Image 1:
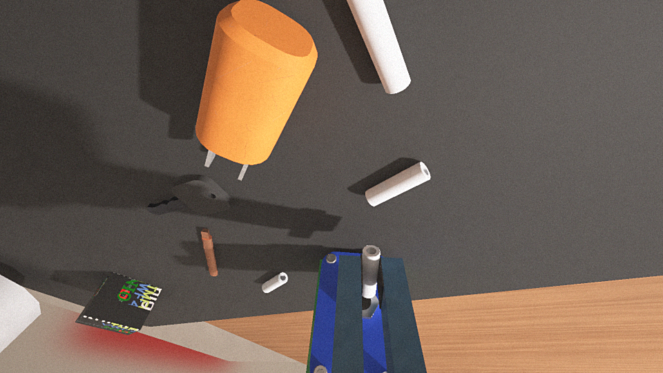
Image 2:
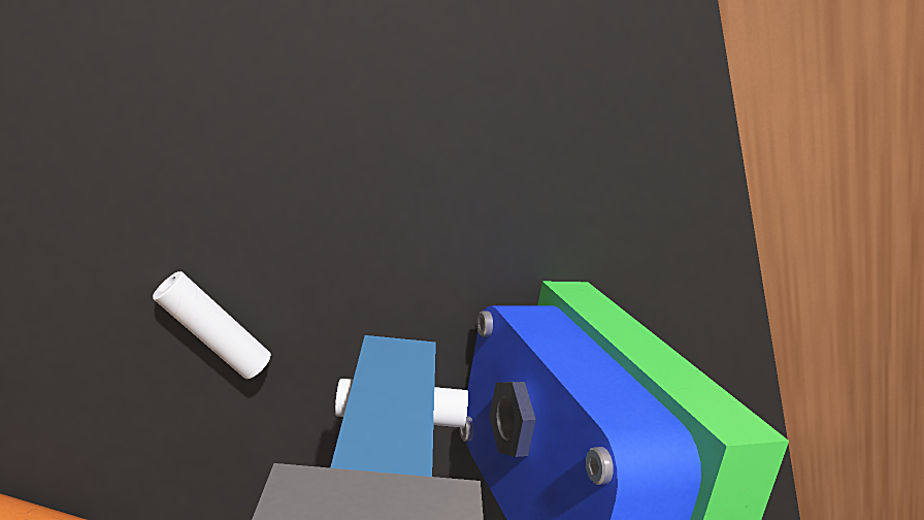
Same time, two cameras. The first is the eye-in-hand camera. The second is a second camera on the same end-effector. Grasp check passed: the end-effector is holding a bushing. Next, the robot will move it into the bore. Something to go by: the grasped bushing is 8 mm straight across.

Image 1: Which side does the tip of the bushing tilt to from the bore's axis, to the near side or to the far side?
near side
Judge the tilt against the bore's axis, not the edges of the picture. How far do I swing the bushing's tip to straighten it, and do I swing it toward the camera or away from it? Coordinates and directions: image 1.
17°, away from the camera
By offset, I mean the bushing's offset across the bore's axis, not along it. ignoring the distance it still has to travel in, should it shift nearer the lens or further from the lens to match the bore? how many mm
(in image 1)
nearer the lens, 2.0 mm
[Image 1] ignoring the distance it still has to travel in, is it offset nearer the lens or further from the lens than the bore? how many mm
further from the lens, 2.0 mm
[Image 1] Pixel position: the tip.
x=367, y=291
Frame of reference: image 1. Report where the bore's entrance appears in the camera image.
x=362, y=300
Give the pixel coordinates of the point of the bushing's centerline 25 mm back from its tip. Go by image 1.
x=371, y=255
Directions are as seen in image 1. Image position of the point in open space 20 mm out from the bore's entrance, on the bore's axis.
x=365, y=285
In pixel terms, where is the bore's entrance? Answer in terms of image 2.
x=505, y=418
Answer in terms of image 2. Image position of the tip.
x=465, y=408
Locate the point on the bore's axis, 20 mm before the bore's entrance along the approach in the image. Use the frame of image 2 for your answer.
x=418, y=423
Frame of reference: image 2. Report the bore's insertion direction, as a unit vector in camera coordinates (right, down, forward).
[0.94, 0.03, 0.35]
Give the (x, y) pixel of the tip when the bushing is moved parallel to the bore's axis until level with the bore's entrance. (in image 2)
x=503, y=406
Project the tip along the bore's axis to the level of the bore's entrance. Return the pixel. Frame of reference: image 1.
x=365, y=297
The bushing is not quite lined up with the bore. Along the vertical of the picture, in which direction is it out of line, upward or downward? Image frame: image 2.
Upward
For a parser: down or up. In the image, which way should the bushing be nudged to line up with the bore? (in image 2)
down
